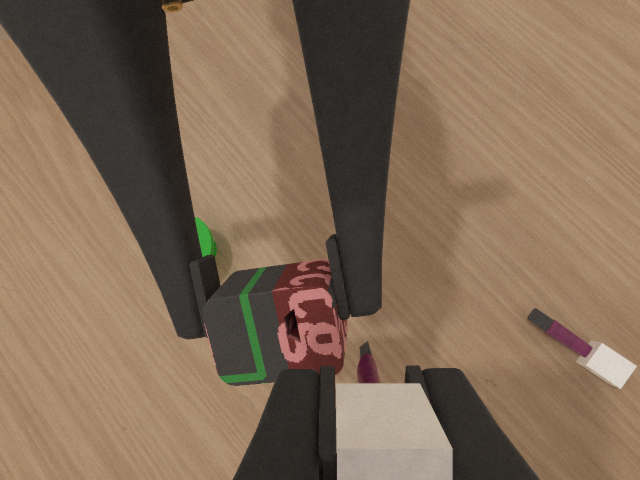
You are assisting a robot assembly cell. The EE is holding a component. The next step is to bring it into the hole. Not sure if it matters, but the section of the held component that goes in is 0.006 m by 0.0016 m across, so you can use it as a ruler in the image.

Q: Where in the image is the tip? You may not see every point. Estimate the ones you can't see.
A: (363, 356)

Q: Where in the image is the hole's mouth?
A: (291, 327)

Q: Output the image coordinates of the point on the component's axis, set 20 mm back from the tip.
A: (373, 403)

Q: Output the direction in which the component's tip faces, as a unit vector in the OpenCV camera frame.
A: [0.03, -0.06, 1.00]

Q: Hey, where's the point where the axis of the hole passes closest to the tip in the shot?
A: (289, 332)

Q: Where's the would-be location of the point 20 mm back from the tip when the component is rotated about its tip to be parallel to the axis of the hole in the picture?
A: (361, 430)

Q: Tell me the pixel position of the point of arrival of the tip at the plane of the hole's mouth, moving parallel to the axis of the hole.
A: (363, 350)

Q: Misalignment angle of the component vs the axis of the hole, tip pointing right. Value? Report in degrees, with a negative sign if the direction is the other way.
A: -2

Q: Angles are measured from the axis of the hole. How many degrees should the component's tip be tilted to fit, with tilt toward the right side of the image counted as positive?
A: 2°

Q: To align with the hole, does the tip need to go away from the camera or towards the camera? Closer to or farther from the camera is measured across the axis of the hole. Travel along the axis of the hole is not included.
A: towards

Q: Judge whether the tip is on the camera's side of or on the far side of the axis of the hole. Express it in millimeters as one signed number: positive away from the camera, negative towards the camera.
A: +1.7

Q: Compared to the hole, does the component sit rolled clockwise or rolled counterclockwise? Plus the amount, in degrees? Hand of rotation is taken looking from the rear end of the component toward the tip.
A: 8 deg clockwise

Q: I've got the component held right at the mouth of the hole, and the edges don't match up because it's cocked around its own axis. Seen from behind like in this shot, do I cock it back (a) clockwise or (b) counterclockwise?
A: b

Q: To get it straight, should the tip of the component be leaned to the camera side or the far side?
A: Lean it 13° to the camera side.
